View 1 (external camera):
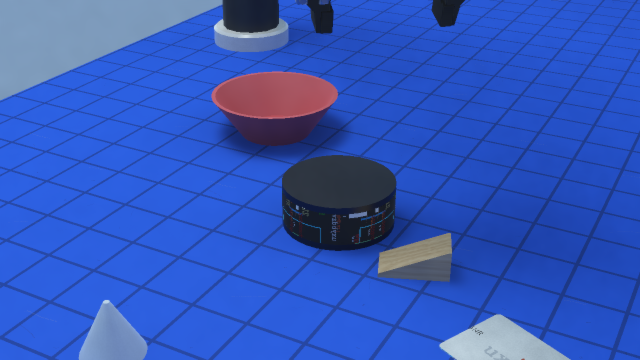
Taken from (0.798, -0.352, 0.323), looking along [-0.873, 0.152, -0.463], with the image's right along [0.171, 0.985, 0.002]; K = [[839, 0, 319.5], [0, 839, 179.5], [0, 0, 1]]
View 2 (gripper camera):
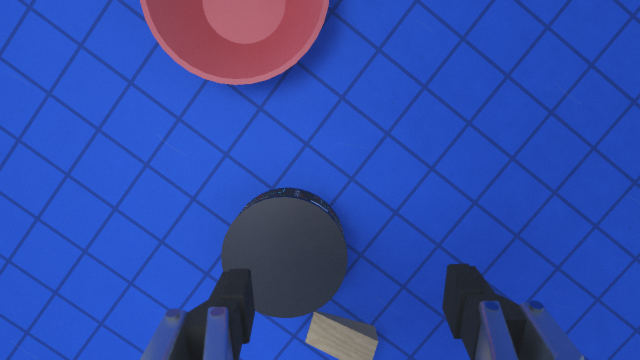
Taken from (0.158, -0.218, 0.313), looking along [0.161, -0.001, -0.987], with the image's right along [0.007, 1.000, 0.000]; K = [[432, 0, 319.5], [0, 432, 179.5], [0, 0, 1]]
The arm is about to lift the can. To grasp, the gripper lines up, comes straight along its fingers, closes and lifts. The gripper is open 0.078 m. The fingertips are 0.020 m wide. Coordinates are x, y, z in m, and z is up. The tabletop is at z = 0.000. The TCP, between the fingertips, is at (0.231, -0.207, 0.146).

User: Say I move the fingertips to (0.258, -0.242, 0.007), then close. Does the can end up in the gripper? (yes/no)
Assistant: no
